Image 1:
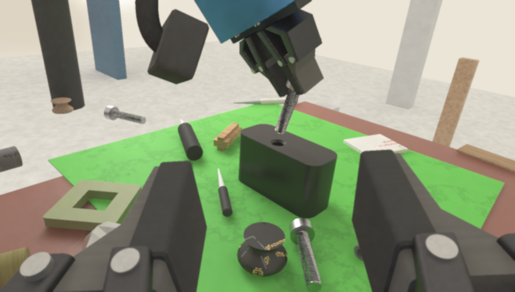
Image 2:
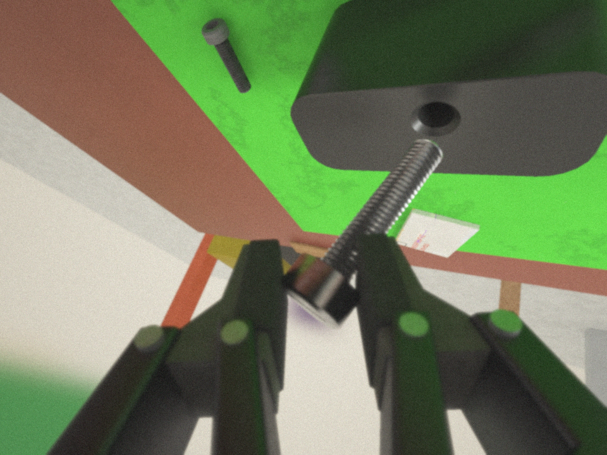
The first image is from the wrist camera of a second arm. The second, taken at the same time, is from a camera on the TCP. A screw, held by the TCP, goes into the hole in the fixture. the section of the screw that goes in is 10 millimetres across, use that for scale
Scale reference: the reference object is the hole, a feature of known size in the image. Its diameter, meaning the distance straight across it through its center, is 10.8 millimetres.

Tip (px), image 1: (280, 130)
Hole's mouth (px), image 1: (278, 142)
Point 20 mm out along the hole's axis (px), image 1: (280, 121)
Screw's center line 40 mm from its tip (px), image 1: (293, 94)
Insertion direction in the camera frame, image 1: [-0.07, 0.90, 0.43]
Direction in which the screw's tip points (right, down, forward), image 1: [-0.23, 0.70, 0.67]
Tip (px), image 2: (427, 150)
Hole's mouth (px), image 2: (434, 120)
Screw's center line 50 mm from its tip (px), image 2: (327, 280)
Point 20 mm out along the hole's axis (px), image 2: (423, 172)
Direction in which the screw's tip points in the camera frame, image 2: [0.62, -0.73, 0.28]
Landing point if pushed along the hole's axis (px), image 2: (434, 121)
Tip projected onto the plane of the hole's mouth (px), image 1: (278, 142)
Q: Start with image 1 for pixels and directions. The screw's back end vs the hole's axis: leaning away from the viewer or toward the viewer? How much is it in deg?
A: Toward, 17°
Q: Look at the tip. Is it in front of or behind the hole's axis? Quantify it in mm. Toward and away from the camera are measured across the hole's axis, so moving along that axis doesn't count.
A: Behind, 0.4 mm
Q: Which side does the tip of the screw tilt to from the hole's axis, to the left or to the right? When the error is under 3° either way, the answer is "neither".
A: Left
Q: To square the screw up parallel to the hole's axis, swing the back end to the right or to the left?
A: Left
